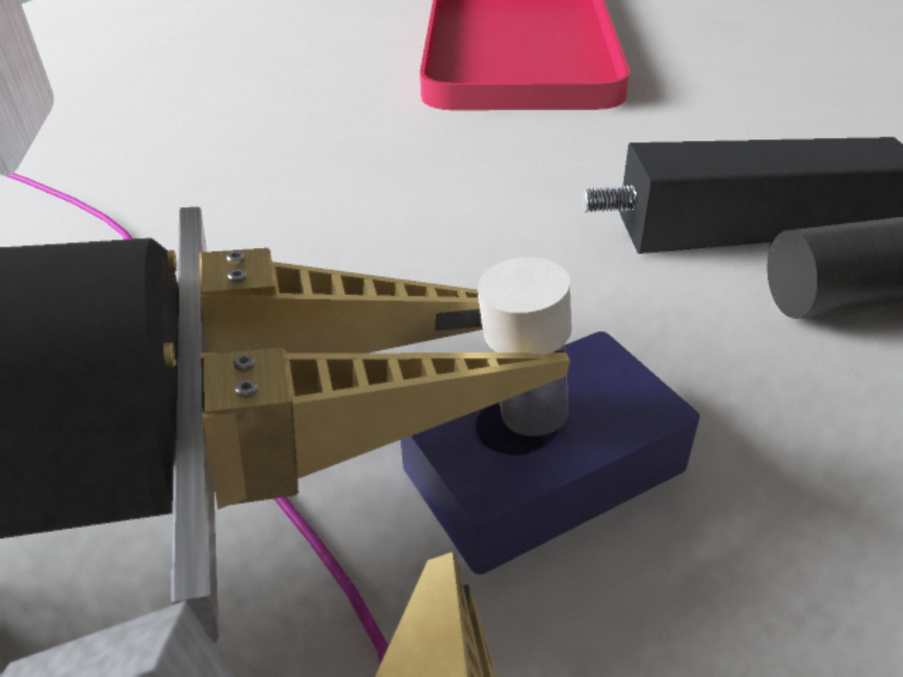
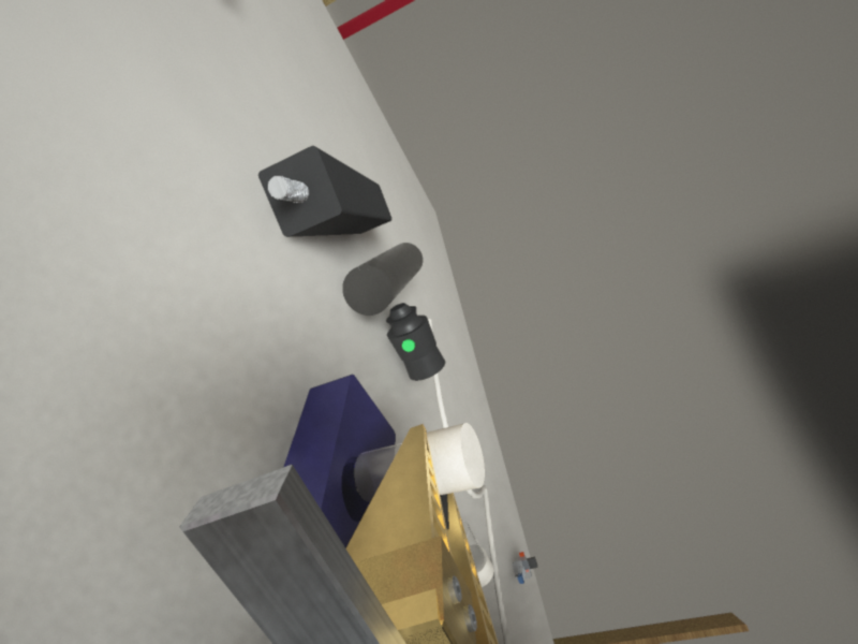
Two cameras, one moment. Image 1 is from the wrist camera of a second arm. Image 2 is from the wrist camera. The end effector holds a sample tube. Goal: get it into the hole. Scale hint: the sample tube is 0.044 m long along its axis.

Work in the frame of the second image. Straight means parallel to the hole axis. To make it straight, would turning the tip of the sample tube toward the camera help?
Yes
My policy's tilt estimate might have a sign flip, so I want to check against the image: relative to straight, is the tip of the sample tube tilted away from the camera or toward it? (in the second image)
The tip is tilted away from the camera.
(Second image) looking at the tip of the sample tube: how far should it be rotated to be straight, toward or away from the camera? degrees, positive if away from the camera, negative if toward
-6°
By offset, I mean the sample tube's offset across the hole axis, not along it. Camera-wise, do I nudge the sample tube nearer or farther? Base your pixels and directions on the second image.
nearer
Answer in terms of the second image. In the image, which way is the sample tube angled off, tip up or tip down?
Tip up
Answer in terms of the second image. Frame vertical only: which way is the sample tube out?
Toward the top
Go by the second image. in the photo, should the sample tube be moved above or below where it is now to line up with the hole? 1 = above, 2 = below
2
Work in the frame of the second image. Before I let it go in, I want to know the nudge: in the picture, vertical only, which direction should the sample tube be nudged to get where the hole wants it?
Down
